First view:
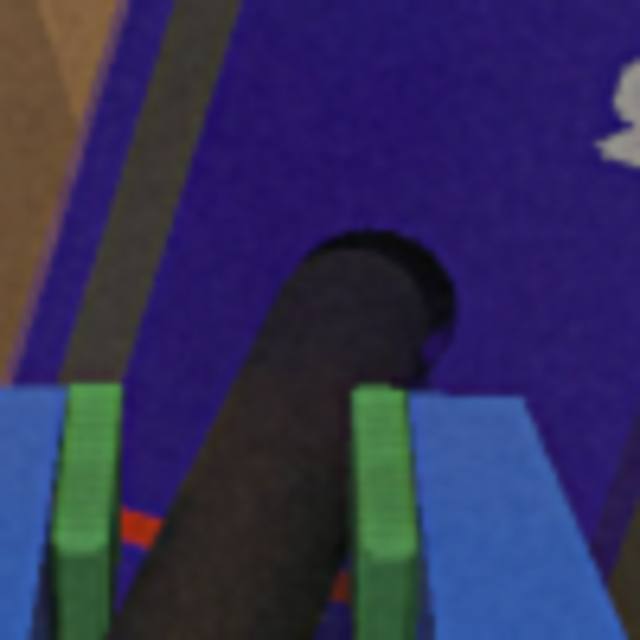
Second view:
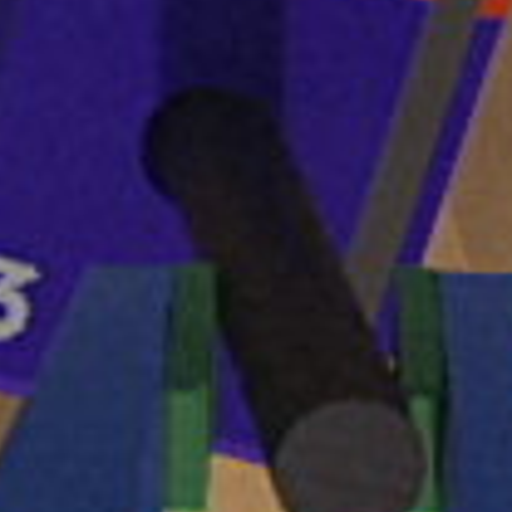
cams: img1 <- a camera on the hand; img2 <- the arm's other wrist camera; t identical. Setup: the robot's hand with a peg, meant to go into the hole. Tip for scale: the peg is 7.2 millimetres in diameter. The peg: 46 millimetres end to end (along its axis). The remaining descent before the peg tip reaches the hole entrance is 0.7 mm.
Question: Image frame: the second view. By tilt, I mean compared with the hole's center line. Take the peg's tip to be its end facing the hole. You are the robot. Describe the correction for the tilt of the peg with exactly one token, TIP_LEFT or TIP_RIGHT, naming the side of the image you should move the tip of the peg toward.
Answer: TIP_RIGHT

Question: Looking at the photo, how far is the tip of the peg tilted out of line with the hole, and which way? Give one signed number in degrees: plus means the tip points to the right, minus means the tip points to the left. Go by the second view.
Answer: -9°
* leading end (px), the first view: (350, 324)
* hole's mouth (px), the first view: (370, 311)
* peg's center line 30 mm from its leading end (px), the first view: (241, 568)
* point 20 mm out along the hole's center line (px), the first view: (381, 473)
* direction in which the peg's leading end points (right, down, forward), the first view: [0.18, -0.30, 0.94]
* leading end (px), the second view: (221, 148)
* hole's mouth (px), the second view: (206, 150)
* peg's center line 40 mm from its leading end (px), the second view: (329, 419)
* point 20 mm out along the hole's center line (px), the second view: (193, 267)
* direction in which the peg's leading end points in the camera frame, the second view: [-0.13, -0.33, 0.94]
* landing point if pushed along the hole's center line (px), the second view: (222, 144)
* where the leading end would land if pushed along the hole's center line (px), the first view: (349, 319)
